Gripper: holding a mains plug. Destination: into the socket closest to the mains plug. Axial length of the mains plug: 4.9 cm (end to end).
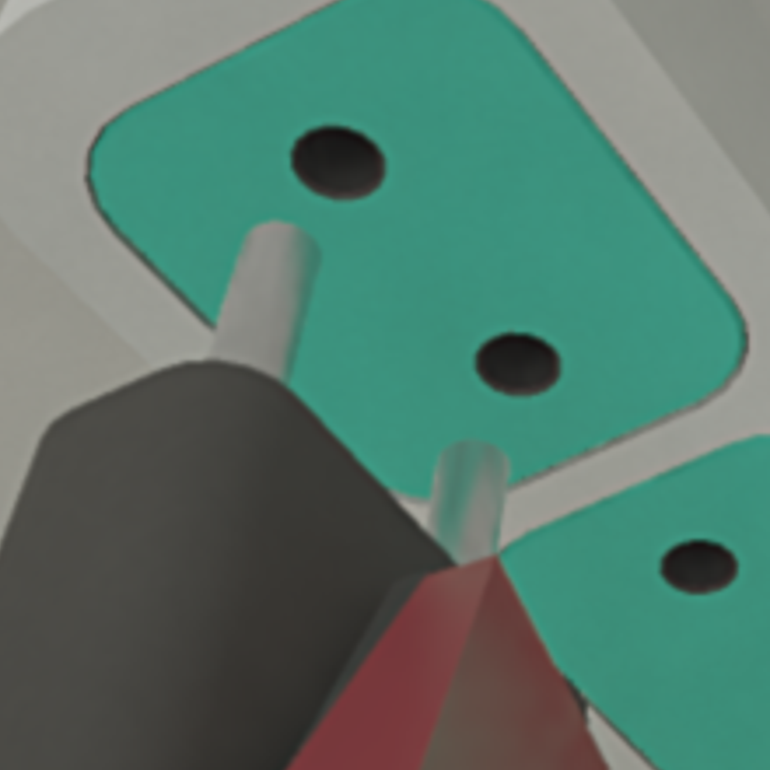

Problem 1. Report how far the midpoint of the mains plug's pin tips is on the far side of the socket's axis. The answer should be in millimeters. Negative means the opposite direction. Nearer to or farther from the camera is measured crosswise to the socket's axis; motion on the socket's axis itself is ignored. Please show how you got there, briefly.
Tip at (383, 358), socket at (432, 268)
Gap along the axis ≈ 11.1 mm
Pushed straight in, it lands at (408, 243)
Its miss has a component of 19.0 px towards the camera
Scale that way ≈ 12.21 px/mm
Offset = 19.0 / 12.21 = 1.6 mm
=> -1.6
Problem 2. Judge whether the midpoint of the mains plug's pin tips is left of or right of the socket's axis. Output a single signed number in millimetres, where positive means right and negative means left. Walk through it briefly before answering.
Tip at (383, 358), socket at (432, 268)
Gap along the axis ≈ 11.1 mm
Pushed straight in, it lands at (408, 243)
Its miss has a component of 28.5 px left
Scale that way ≈ 16.27 px/mm
Offset = 28.5 / 16.27 = 1.8 mm
=> -1.8
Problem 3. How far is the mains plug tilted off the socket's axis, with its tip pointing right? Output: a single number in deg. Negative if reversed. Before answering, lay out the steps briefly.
Tip at (383, 358)
20 mm back along its center line: (329, 606)
If it were straight, that would be at (329, 606)
The difference has a component of 0.0 px left
At about 19.77 px/mm, that's 0.0 / 19.77 = 0.0 mm
Its back end leans asin(0.0 / 20) = 0° that way
=> 0
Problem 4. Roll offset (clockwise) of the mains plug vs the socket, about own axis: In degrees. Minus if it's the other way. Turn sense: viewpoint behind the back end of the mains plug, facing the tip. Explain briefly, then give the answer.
Across its tip, its midline runs from (353, 371) to (412, 345)
Matched to the socket, that would run from (354, 371) to (412, 344)
So it's rolled about 1° clockwise
=> 1
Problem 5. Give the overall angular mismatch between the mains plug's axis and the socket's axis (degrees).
0°
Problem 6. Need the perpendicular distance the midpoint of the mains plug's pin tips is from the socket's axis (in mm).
2.3 mm
